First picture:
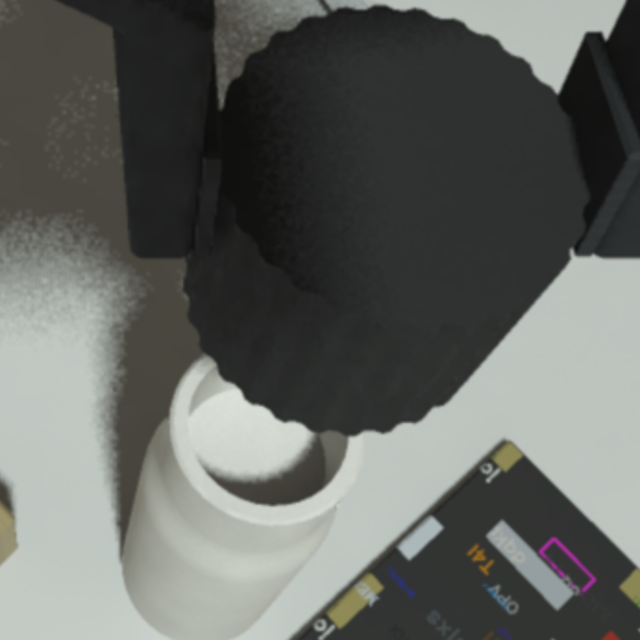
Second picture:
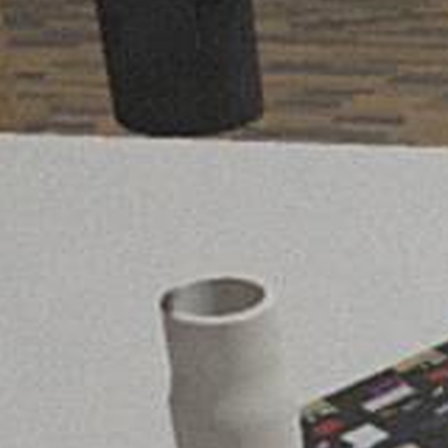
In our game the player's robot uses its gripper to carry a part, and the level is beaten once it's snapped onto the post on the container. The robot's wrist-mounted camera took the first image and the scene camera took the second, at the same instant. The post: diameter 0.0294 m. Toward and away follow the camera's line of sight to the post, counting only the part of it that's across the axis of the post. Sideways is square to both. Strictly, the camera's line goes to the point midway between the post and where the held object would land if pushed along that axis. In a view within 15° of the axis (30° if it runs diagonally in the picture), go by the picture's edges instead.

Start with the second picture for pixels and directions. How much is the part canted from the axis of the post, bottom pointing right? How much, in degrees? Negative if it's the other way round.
0
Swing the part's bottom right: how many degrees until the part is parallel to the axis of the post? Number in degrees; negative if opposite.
0
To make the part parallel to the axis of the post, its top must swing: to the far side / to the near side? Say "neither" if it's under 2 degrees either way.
neither
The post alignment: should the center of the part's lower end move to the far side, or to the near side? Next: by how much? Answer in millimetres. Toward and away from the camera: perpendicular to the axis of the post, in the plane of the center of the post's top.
0.0 mm
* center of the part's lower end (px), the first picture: (335, 288)
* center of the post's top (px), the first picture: (268, 425)
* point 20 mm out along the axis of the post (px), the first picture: (292, 378)
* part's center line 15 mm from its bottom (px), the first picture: (365, 227)
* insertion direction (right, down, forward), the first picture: [-0.04, 0.47, 0.88]
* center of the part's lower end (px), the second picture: (190, 113)
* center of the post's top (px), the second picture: (218, 296)
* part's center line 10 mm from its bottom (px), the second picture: (184, 72)
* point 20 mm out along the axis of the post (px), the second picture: (207, 224)
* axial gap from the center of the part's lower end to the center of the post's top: 48.4 mm
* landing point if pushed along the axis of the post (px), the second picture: (217, 297)
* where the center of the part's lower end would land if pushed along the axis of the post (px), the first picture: (267, 424)
